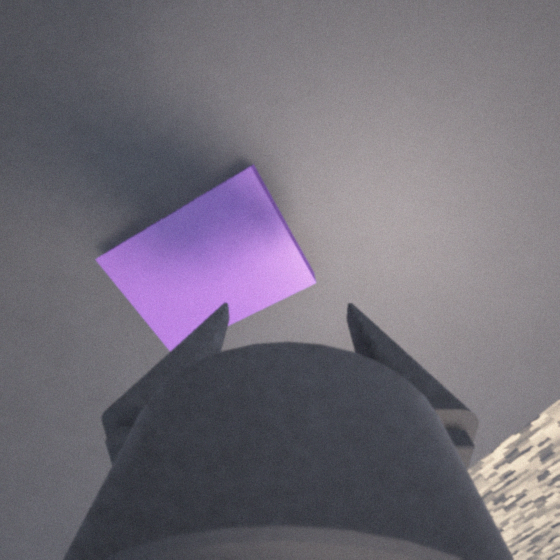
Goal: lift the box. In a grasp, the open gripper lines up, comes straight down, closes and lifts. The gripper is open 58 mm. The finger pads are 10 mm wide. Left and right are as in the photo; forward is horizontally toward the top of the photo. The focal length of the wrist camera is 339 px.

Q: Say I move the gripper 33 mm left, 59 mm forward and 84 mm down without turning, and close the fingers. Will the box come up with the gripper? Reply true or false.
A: false
